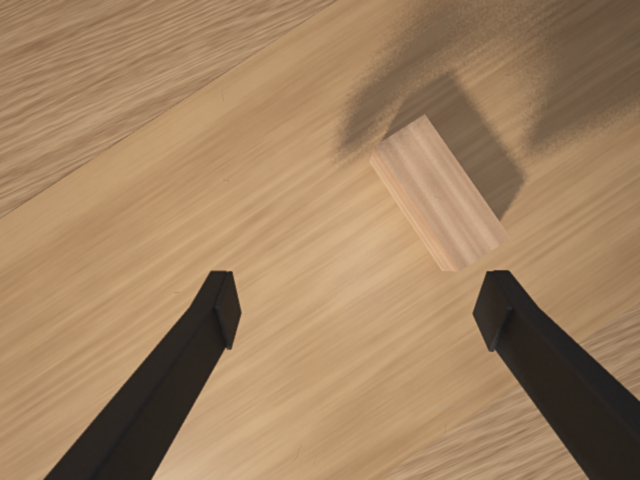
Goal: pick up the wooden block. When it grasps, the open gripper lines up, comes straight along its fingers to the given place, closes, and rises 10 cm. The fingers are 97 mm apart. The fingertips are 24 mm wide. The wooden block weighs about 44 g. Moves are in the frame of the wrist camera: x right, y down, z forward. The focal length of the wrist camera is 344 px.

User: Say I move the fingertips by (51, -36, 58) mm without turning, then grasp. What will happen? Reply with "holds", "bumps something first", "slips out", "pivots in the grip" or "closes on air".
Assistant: holds

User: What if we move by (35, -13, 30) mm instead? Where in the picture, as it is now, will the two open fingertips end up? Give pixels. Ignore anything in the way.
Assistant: (321, 256) and (521, 256)

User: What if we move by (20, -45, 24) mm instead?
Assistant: (291, 191) and (497, 189)
